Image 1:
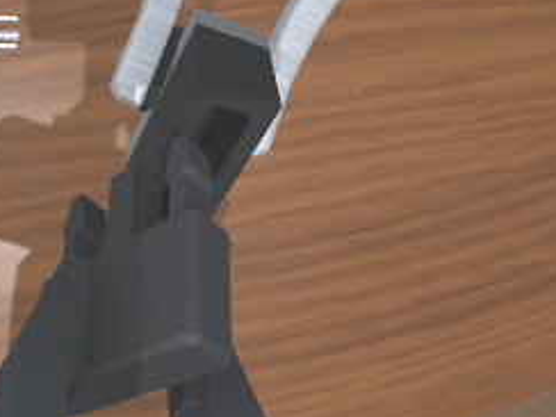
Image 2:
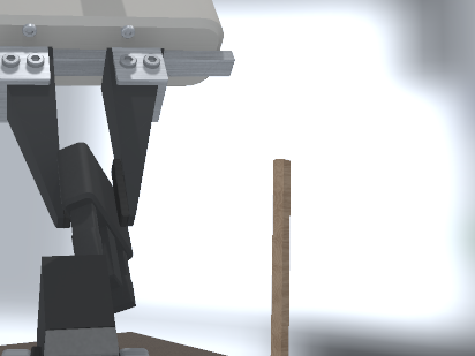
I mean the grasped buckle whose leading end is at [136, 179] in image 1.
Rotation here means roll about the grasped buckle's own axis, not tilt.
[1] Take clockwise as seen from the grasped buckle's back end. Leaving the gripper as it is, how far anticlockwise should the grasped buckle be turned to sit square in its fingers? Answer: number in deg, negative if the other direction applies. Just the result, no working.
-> 28
